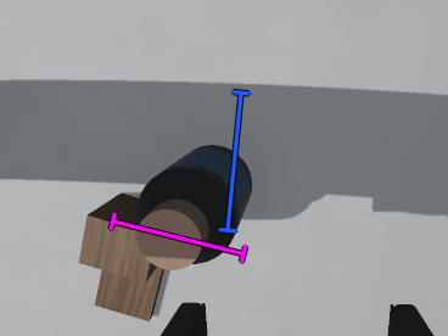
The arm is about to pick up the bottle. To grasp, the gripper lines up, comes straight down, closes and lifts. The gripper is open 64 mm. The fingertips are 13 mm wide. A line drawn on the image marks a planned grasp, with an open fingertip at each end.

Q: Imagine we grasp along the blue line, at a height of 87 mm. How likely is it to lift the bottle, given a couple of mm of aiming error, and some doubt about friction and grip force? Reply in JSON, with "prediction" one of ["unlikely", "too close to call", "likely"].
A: {"prediction": "unlikely"}
